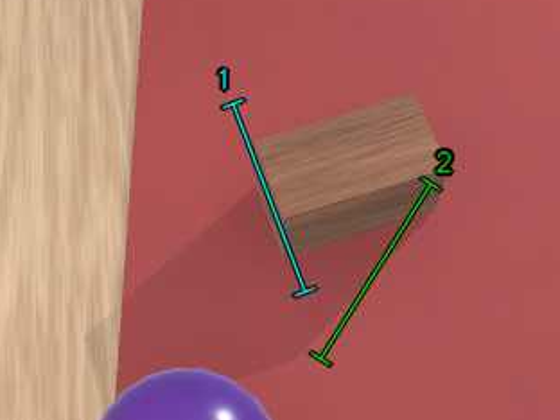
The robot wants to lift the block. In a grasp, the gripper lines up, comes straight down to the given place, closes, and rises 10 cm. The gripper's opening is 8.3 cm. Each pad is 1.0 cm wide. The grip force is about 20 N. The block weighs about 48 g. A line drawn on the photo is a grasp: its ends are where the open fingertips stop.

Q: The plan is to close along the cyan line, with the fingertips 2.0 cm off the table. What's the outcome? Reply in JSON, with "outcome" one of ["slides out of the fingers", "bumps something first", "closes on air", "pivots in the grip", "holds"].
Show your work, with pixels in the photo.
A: Open fingertips: [233, 103] and [305, 291]
Way in: clear.
The fingers overlap it by 1.8 cm from their tips.
Width at the pads: 3.2 cm
Once gripped, the pads press on it head-on.
Weight: about 48 g
Center of mass: [347, 176], 3.1 cm horizontally from the middle of where it's gripped
The pads can hold that.
Answer: {"outcome": "holds"}
